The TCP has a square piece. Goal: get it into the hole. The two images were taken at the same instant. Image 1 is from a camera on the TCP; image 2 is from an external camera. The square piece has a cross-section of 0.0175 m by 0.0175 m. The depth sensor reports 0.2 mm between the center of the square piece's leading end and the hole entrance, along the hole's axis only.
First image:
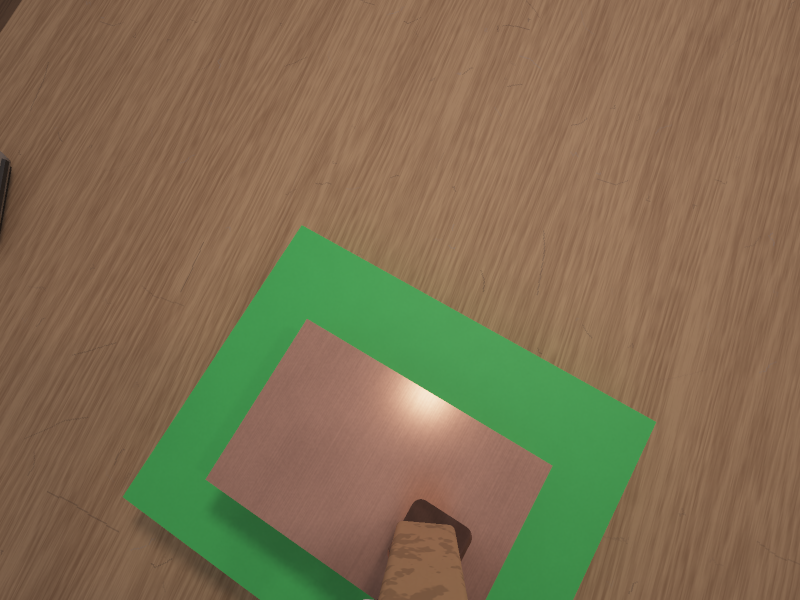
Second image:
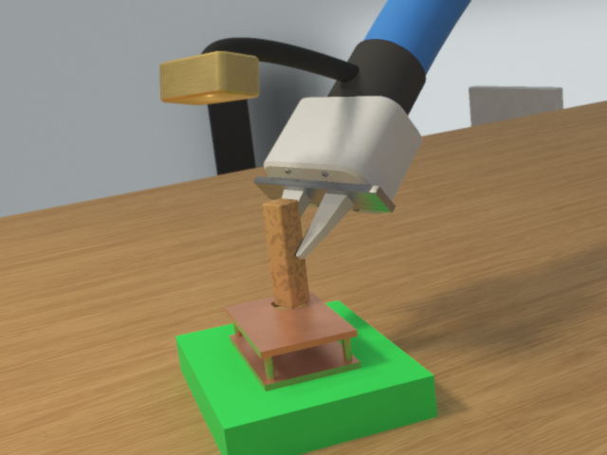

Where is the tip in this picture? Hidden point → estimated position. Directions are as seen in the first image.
(424, 554)
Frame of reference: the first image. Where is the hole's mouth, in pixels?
(429, 544)
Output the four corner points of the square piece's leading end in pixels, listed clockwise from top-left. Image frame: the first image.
(398, 521), (453, 526), (451, 588), (394, 583)
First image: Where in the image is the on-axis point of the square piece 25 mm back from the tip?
(423, 594)
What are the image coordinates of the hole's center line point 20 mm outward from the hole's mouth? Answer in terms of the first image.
(429, 573)
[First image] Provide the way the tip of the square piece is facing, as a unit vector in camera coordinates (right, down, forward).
[0.07, 0.21, 0.98]
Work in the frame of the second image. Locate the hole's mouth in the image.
(288, 303)
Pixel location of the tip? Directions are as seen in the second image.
(292, 302)
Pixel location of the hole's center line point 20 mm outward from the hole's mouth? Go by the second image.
(284, 274)
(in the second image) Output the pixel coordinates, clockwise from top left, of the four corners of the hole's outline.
(269, 302), (297, 296), (307, 305), (278, 311)
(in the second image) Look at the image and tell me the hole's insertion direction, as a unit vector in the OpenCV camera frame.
[0.11, 0.97, 0.22]
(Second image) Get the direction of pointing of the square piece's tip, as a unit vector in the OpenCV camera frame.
[0.11, 0.97, 0.22]
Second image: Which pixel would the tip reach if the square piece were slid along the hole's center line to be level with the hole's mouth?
(292, 303)
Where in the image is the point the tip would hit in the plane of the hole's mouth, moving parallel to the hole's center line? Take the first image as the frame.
(424, 554)
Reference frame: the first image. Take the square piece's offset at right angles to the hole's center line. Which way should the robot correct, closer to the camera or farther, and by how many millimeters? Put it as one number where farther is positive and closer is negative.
-2.6 mm
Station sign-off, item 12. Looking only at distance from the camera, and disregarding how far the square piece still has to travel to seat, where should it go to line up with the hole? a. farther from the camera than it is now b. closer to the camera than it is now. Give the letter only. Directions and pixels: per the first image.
b
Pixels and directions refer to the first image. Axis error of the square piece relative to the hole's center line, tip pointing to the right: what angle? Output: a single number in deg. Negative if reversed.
0
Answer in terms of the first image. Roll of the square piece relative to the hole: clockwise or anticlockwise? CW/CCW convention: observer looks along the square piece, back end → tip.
Anticlockwise
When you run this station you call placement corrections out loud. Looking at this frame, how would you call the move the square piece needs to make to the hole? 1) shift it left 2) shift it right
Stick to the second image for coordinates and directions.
1
